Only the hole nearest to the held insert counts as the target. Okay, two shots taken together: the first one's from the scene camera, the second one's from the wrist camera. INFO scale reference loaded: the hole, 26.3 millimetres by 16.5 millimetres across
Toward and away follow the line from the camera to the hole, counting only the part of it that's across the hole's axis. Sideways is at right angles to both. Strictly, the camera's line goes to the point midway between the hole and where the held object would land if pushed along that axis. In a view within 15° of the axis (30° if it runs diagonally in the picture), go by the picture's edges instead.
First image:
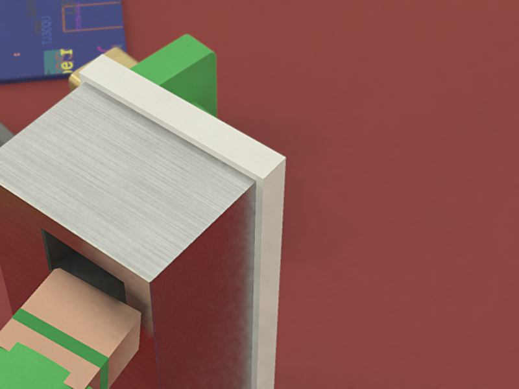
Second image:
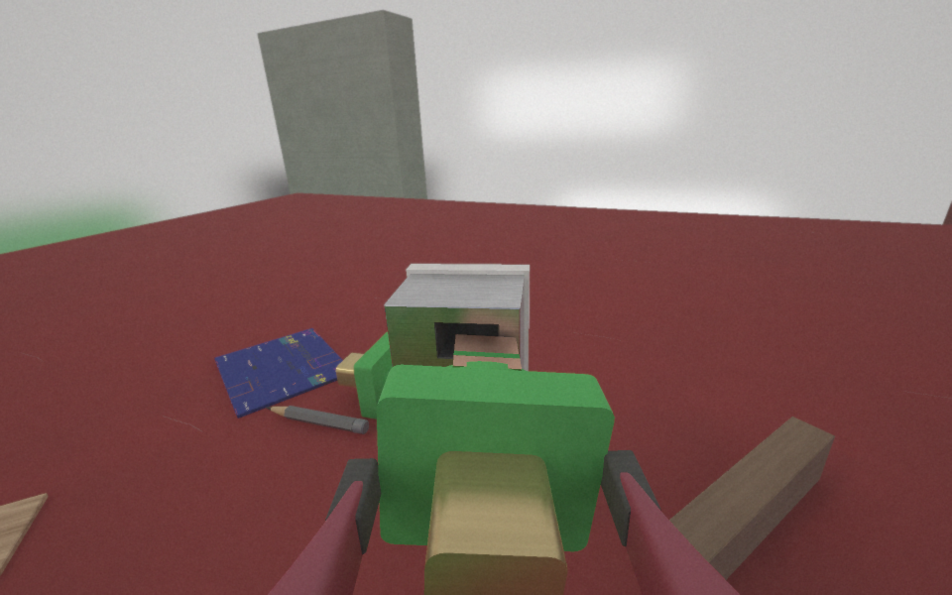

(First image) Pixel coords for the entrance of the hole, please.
[84, 276]
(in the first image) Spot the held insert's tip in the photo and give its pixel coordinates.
[99, 306]
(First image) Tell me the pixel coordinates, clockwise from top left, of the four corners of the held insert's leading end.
[59, 267], [141, 312], [138, 344], [60, 300]
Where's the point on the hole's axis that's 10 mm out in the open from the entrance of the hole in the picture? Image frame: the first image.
[56, 302]
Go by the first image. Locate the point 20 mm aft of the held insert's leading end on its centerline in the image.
[50, 366]
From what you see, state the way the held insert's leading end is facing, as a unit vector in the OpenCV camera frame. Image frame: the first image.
[0.48, -0.64, 0.60]
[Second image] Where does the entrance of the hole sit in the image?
[467, 341]
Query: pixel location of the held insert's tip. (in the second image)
[484, 350]
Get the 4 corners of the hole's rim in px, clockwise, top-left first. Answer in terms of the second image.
[435, 323], [497, 325], [498, 359], [438, 357]
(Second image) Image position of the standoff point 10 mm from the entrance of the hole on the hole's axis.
[463, 353]
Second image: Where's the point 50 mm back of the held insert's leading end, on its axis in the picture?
[487, 430]
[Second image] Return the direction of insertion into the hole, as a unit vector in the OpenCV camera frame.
[0.15, -0.39, 0.91]
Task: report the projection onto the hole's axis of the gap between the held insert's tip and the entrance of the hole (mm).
3 mm
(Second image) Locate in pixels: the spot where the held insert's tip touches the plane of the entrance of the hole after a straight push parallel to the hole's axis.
[485, 346]
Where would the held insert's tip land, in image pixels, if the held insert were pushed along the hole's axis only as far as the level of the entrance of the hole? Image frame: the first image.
[109, 297]
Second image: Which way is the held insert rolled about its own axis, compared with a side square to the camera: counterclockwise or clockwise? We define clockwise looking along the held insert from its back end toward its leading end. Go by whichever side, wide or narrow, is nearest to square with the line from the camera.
clockwise
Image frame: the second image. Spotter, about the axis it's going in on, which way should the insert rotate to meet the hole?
Counterclockwise
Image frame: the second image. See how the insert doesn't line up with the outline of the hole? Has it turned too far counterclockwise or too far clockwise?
clockwise
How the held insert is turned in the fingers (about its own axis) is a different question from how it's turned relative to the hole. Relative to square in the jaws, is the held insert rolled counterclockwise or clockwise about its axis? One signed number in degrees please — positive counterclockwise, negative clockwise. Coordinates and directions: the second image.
-6
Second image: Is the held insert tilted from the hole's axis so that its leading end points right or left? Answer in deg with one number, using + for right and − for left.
-8
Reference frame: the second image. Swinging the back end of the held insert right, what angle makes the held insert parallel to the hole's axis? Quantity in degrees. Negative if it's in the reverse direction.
-8
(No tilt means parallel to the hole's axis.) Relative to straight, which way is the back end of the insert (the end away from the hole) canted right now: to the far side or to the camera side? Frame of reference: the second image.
Camera side
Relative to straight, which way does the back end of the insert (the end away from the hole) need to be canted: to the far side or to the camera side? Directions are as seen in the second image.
Far side
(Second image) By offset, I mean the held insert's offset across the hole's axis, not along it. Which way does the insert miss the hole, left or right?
right
